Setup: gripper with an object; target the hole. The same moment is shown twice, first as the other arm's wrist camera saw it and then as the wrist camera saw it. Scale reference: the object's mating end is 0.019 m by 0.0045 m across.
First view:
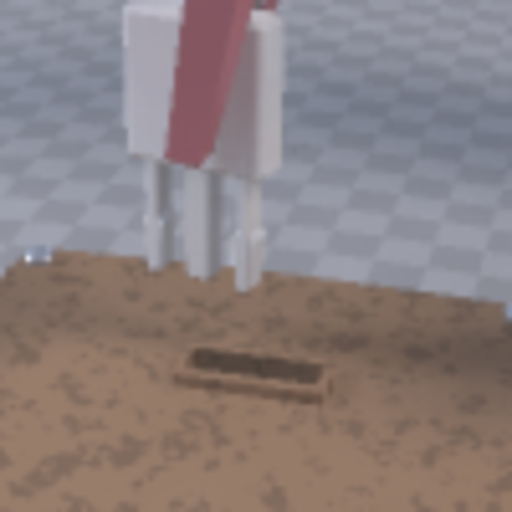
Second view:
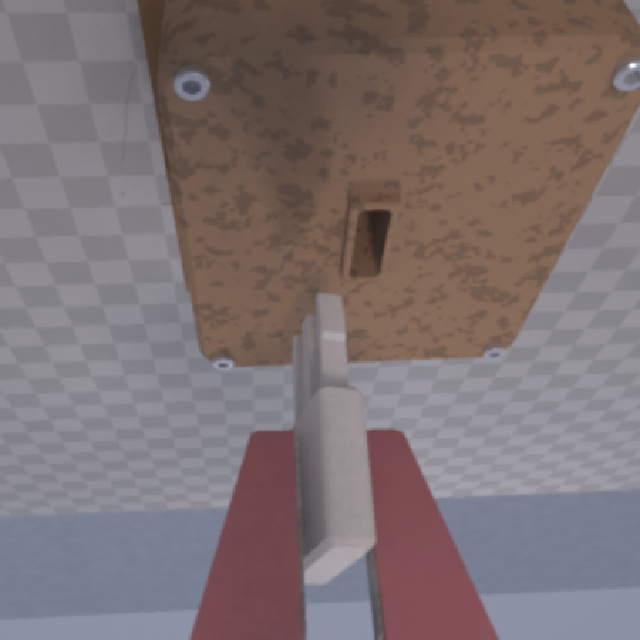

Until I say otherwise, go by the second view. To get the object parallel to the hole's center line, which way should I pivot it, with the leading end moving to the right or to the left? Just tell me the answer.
left

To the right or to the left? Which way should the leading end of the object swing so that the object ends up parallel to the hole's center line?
left

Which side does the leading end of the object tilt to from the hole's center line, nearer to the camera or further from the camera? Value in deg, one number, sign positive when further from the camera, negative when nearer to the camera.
+0.4

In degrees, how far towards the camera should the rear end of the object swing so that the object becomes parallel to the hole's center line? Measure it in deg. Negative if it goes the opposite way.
-0.4

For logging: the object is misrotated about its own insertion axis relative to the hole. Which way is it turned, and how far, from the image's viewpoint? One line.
clockwise 14.5 degrees

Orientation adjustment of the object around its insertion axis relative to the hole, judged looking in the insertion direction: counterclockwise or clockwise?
counterclockwise

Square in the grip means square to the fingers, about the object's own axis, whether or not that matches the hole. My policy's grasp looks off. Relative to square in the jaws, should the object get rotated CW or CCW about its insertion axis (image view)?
CCW

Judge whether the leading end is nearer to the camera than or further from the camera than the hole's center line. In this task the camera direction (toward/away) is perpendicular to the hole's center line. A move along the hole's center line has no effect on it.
further

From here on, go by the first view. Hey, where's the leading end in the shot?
(204, 273)

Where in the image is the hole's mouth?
(254, 365)

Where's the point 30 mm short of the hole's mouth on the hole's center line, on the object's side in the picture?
(254, 183)

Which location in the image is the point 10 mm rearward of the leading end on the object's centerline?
(203, 214)

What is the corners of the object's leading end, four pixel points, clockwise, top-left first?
(148, 267), (163, 256), (261, 280), (246, 292)

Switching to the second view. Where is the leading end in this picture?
(316, 319)

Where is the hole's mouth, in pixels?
(369, 246)

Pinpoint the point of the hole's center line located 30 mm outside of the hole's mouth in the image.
(394, 398)

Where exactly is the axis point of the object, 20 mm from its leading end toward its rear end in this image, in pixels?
(321, 421)

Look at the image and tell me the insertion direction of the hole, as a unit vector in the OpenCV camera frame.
[-0.05, -0.76, 0.65]

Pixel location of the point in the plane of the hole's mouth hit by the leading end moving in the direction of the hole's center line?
(312, 279)

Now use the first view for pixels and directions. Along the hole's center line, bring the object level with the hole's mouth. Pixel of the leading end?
(205, 323)

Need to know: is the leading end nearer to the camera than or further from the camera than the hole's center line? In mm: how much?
12 mm further

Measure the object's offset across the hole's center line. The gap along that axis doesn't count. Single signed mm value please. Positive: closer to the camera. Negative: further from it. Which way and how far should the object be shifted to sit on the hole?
12
